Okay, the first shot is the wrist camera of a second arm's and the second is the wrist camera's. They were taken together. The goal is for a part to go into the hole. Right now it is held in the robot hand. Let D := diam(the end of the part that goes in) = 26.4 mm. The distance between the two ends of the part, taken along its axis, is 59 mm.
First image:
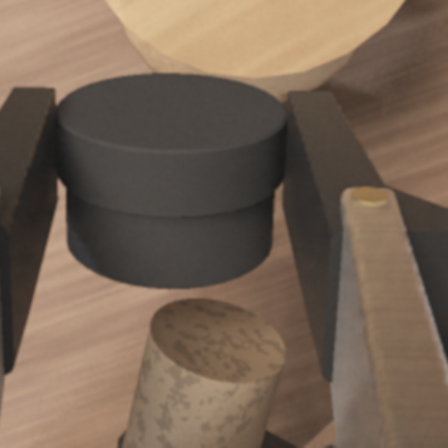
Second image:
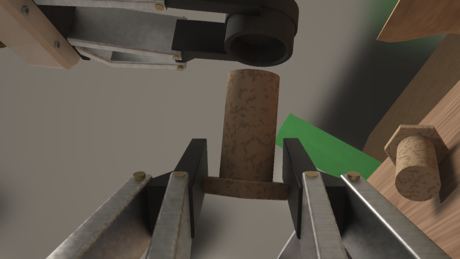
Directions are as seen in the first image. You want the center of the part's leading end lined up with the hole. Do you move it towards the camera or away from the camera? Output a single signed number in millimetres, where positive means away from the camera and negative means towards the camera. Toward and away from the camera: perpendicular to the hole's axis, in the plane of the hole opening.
0.3
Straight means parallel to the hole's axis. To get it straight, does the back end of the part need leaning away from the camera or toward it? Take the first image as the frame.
Toward the camera
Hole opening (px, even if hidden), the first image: [169, 238]
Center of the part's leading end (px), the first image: [218, 338]
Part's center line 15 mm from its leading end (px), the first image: [201, 401]
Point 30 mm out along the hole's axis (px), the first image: [167, 377]
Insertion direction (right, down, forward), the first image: [0.01, -0.95, -0.31]
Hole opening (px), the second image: [258, 50]
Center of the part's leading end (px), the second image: [253, 76]
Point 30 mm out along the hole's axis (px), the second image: [252, 101]
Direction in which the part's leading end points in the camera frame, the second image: [0.08, -0.99, 0.12]
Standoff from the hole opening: 20.6 mm
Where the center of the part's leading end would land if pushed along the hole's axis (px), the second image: [258, 41]
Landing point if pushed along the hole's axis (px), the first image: [221, 240]
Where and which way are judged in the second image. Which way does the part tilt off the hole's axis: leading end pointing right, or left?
Left
